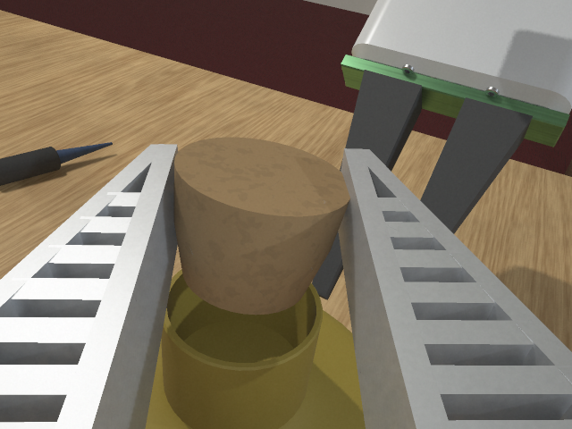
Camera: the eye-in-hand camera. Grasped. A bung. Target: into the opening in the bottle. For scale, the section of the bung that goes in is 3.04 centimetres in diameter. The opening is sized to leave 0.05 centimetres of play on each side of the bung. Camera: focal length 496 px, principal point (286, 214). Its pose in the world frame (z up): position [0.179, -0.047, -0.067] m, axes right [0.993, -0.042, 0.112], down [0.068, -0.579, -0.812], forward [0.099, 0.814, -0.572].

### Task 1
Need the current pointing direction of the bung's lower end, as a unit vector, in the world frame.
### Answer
[-0.09, -0.11, -0.99]

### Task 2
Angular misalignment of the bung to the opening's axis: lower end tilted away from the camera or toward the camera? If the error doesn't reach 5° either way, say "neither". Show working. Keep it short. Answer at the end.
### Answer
If it were straight, the bung would be seen about 48° from end-on
It's seen about 55° from end-on
Its top leans 55 - 48 = 7° away from the camera, so its lower end points toward the camera
Answer: Toward

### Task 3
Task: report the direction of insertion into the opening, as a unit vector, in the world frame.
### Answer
[0.00, 0.00, -1.00]

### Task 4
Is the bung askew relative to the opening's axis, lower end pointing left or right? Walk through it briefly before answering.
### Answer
Lower end at (245, 273)
20 mm back along its center line: (262, 184)
If it were straight, that would be at (252, 189)
The difference has a component of 9.4 px right
At about 5.53 px/mm, that's 9.4 / 5.53 = 1.7 mm
Its top leans asin(1.7 / 20) = 5° that way, so its lower end points left
Answer: Left

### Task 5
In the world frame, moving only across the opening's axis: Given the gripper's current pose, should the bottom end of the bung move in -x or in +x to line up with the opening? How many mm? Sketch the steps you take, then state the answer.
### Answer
Move right ≈ 0.0 mm, along [1.00, -0.03, 0.00]
Move away from the camera ≈ 0.0 mm, along [0.03, 1.00, 0.00]
x: 0.0 × 1.0 + 0.0 × 0.03 = 0.0 mm
Answer: 0.0 mm

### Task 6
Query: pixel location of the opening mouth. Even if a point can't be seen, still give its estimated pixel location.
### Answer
(243, 302)

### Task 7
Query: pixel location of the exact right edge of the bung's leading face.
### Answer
(306, 282)

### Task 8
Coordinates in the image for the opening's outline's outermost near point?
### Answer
(237, 362)

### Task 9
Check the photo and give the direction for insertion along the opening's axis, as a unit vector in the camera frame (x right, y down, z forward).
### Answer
[-0.11, 0.81, 0.57]

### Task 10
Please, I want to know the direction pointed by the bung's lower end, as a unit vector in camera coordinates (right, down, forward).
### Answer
[-0.19, 0.86, 0.47]

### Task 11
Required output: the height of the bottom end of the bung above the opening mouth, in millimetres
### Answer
8.2 mm

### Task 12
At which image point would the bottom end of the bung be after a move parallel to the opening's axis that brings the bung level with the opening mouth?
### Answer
(243, 301)

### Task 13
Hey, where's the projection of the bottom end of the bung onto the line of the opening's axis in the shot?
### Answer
(245, 273)
